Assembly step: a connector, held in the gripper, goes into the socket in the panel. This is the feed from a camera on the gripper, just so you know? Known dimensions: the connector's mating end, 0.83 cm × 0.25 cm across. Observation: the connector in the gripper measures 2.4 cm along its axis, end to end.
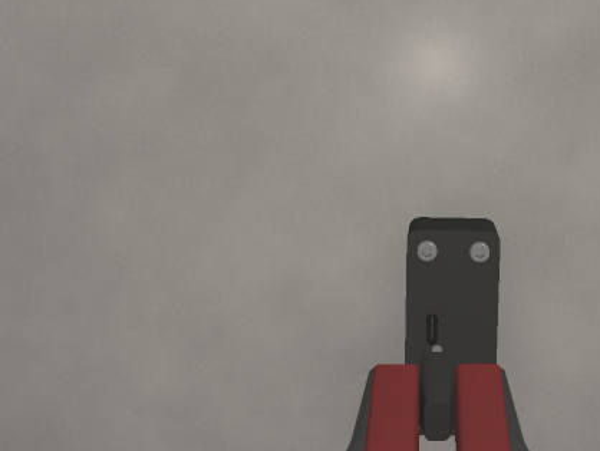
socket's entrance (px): [431, 329]
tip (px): [437, 360]
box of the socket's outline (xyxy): [425, 313, 437, 345]
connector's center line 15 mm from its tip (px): [437, 395]
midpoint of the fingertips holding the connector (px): [437, 393]
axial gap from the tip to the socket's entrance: 12 mm
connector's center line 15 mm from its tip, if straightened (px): [437, 395]
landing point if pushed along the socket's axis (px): [436, 336]
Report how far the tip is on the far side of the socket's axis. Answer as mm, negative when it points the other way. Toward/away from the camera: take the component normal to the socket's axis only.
2
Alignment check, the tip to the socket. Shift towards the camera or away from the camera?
towards
